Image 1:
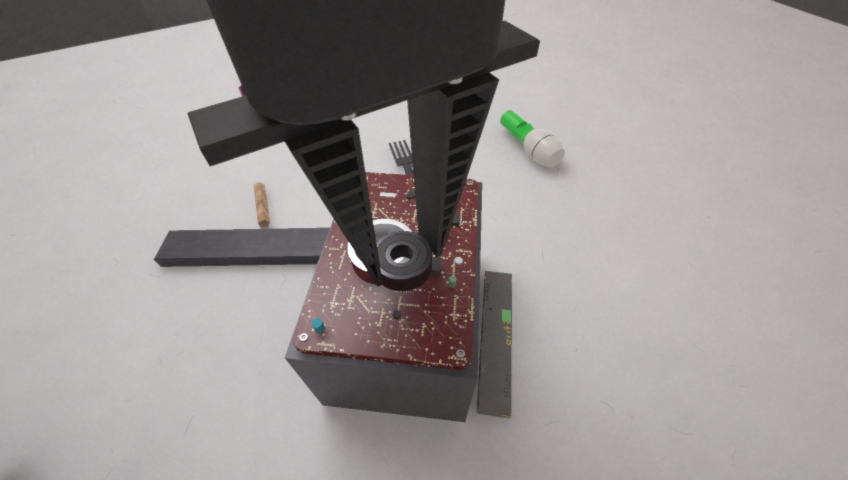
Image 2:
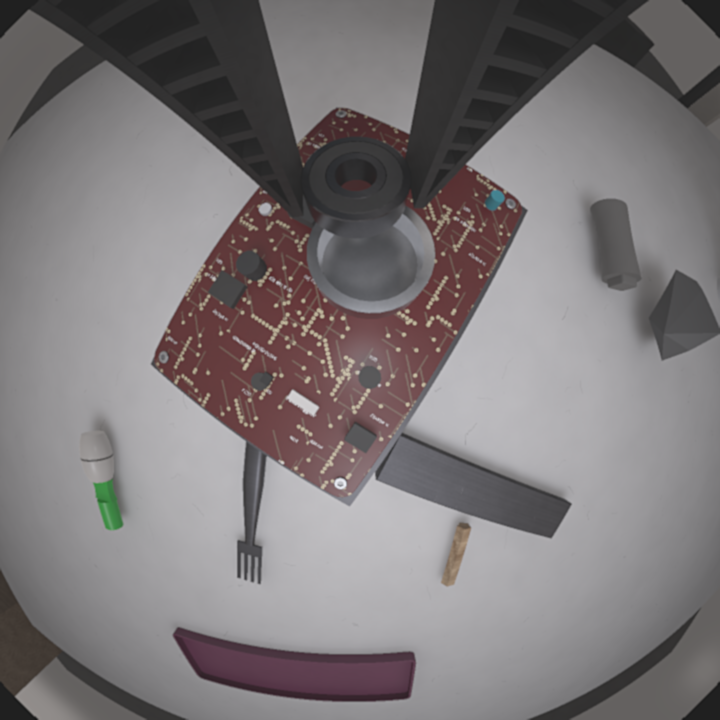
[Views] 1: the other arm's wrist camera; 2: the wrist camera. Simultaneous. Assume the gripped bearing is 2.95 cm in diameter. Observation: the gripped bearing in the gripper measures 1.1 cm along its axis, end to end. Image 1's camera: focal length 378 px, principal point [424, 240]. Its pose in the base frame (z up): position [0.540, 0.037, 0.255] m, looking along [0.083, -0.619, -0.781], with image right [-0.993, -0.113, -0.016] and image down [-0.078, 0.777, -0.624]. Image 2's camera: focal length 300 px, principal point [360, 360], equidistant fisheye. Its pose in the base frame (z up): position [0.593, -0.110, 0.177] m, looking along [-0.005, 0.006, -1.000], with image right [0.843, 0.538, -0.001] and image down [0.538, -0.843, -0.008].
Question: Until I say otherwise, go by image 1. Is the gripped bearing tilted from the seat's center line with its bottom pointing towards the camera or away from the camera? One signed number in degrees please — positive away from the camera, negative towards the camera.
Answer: 0

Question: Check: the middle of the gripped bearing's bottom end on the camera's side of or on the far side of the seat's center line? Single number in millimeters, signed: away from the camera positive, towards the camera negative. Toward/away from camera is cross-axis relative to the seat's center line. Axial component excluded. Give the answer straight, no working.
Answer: -16.1
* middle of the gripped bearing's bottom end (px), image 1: [402, 266]
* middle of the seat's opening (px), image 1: [381, 244]
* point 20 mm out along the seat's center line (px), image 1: [377, 219]
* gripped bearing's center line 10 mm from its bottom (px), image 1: [401, 254]
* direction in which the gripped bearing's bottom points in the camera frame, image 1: [0.01, 0.63, 0.78]
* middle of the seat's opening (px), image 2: [371, 249]
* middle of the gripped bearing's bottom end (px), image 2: [356, 194]
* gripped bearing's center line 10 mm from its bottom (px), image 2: [355, 175]
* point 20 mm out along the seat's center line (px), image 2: [374, 216]
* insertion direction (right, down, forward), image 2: [0.00, 0.01, 1.00]
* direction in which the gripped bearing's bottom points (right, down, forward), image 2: [0.00, 0.01, 1.00]
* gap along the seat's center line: 0.2 mm
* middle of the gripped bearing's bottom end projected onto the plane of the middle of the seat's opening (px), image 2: [356, 195]
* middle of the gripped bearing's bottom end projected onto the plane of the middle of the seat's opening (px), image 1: [402, 266]
